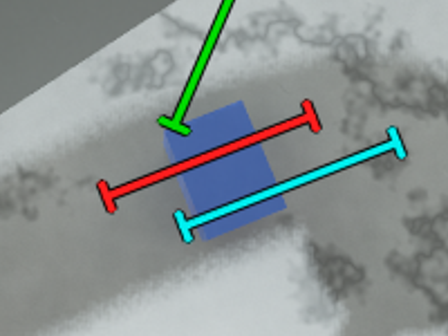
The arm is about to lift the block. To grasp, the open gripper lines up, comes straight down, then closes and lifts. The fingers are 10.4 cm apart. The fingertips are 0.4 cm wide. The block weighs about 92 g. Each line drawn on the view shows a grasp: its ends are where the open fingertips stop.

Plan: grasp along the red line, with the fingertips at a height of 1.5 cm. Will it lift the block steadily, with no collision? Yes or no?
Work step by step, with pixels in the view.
Open fingertips: (106, 196) and (311, 116)
Way in: clear.
The fingers overlap it by 4.1 cm from their tips.
Width at the pads: 3.6 cm
Once gripped, the pads press on it head-on.
Weight: about 92 g
Center of mass: (221, 173), 1.0 cm horizontally from the middle of where it's gripped
The pads can hold that.
Answer: Yes
